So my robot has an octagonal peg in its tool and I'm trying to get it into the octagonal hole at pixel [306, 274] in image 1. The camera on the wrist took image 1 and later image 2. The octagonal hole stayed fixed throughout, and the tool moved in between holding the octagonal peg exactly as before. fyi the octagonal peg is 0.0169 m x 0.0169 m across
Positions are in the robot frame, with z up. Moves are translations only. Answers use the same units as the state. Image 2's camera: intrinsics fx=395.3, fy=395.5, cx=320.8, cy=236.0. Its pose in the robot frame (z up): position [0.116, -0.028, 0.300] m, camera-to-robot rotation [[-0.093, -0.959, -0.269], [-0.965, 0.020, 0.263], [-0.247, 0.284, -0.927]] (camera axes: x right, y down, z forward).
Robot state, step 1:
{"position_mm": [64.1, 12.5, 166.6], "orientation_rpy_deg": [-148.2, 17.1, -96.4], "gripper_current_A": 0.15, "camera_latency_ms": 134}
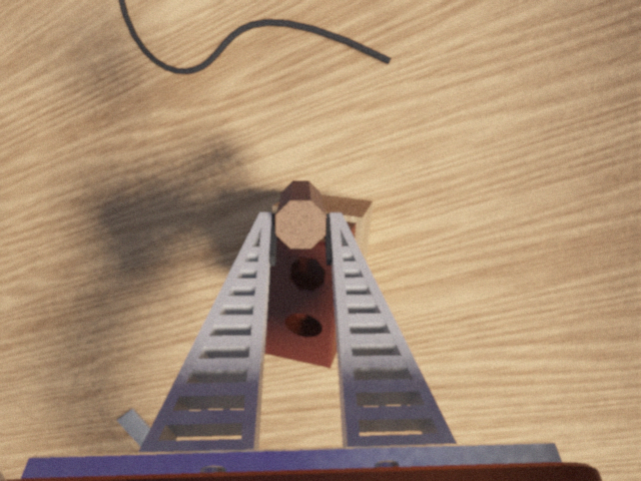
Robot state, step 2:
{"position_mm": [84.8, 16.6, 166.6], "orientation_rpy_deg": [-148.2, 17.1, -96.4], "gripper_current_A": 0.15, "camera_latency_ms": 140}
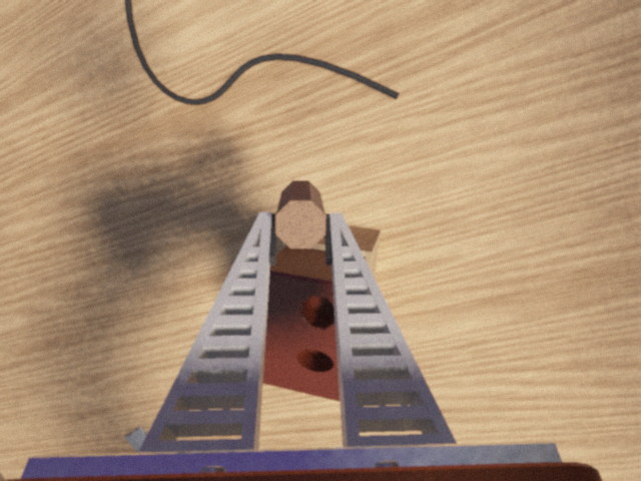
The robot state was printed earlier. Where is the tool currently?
[84.8, 16.6, 166.6]
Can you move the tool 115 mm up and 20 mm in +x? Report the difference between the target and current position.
[20.0, 0.0, 115.0]
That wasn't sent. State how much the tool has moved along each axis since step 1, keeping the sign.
[20.7, 4.1, 0.0]
